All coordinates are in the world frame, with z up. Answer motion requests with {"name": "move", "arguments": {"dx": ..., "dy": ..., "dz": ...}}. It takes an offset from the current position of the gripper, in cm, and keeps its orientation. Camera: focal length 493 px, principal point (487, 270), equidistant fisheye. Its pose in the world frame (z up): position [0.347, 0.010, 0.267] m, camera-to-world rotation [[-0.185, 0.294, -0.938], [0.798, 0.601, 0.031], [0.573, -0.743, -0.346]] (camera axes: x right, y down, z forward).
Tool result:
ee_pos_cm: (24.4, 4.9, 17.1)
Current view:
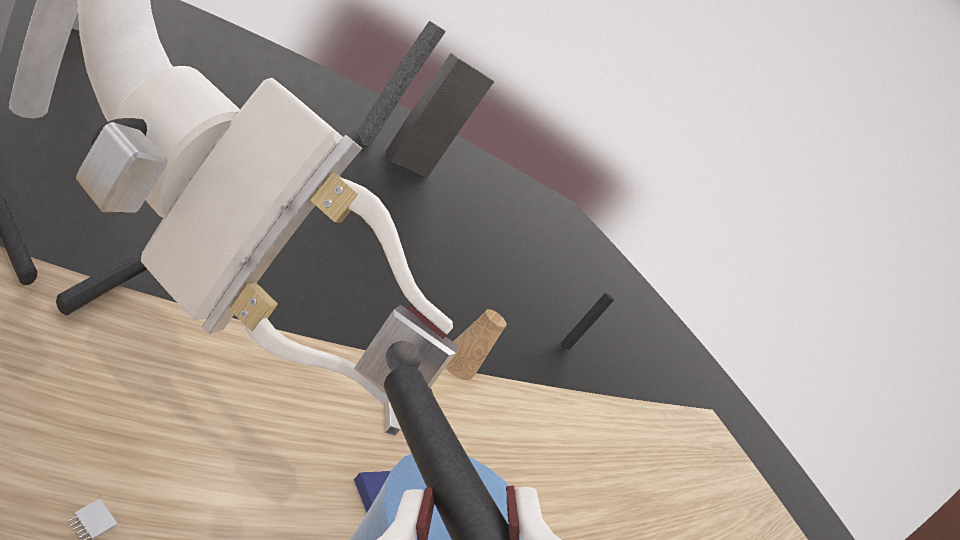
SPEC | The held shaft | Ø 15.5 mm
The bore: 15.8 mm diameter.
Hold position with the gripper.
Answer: {"name": "move", "arguments": {"dx": 0.0, "dy": 0.0, "dz": 0.0}}
